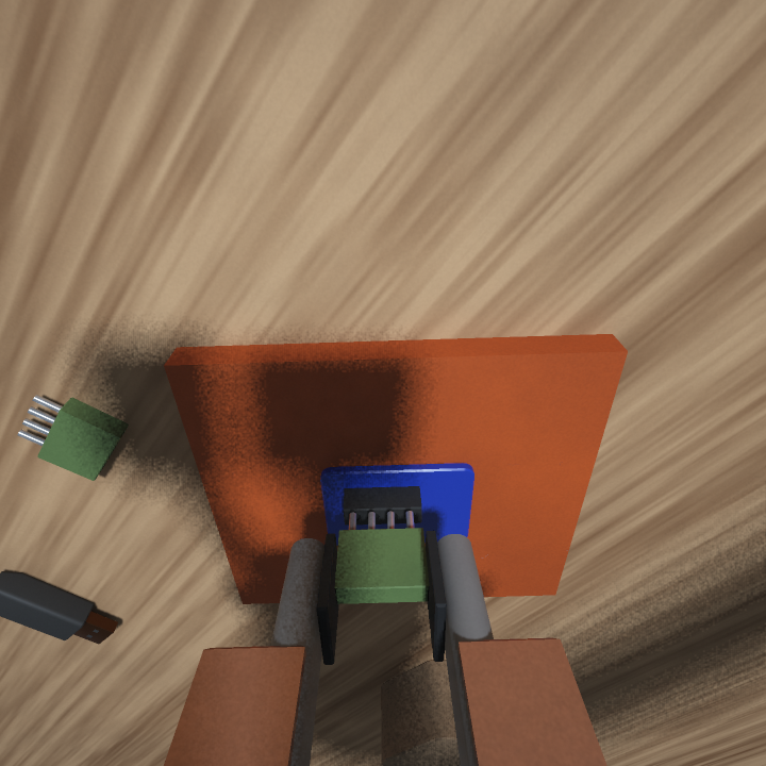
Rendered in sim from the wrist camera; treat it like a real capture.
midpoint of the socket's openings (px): (382,517)
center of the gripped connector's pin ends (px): (381,514)
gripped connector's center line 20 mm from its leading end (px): (382,580)
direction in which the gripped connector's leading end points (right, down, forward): [-0.01, -0.56, 0.83]
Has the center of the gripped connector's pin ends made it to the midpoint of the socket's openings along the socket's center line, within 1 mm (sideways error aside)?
no
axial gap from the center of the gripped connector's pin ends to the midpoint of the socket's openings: 3 mm
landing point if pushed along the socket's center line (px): (381,506)
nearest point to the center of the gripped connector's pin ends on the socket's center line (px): (382,524)
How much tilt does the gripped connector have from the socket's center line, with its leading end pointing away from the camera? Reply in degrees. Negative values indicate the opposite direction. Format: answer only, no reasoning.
0
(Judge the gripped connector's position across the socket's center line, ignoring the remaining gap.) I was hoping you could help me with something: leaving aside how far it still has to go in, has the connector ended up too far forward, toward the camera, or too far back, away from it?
forward
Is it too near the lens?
Yes
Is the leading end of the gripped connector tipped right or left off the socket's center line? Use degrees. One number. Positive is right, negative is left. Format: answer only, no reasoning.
0
